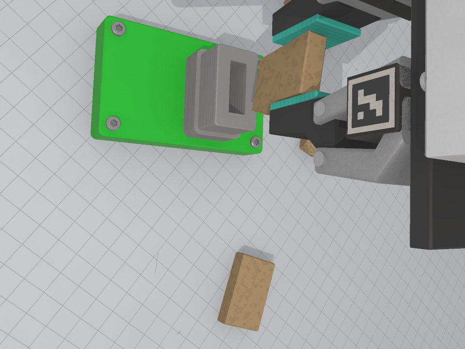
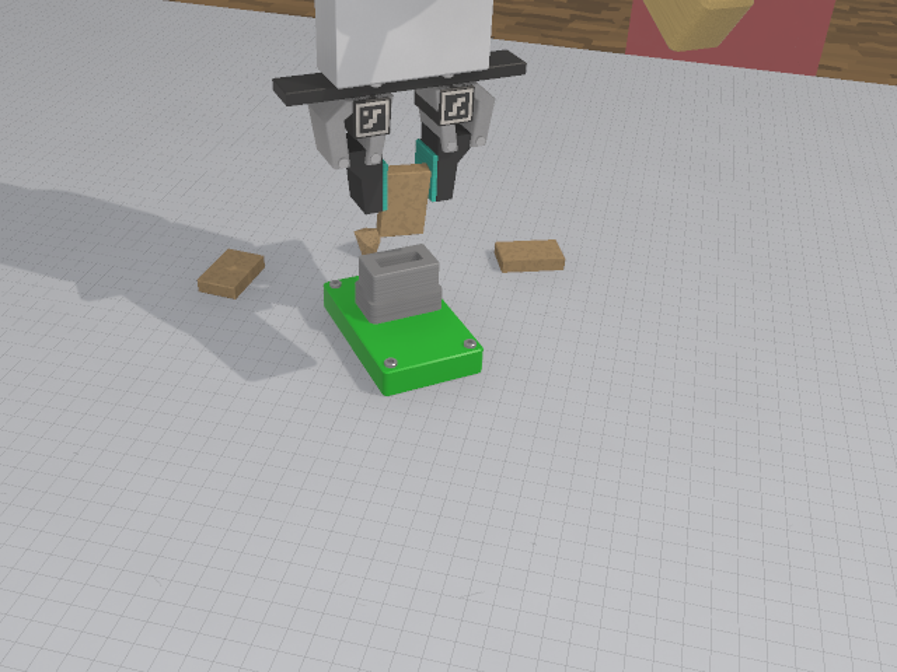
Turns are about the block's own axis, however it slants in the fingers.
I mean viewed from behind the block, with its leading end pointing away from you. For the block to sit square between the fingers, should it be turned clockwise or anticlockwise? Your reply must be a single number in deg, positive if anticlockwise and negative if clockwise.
7.8
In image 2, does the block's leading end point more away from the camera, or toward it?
Away
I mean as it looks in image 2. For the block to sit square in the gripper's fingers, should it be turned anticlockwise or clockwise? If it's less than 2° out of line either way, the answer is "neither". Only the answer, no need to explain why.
Anticlockwise
